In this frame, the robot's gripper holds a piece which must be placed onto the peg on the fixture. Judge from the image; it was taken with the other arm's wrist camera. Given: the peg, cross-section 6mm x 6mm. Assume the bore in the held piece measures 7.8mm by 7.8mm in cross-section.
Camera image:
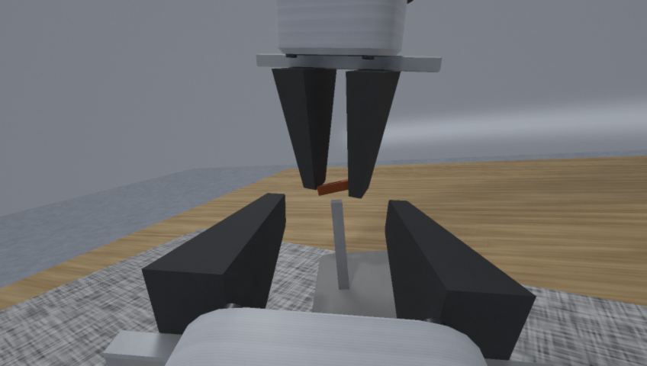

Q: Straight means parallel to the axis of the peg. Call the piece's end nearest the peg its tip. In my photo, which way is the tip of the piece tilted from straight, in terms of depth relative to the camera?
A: Toward the camera
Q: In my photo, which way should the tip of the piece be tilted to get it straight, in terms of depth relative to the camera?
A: Away from the camera
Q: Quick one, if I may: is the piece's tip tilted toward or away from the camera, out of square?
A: Toward
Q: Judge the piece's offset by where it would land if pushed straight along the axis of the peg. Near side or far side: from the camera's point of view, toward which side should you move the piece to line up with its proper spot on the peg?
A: Near side
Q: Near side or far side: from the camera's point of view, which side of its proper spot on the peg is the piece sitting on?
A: Far side
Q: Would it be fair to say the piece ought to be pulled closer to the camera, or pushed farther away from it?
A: pulled
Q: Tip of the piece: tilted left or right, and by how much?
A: Right by 8°
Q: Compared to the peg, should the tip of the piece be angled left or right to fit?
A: Left.
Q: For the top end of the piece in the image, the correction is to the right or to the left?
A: right
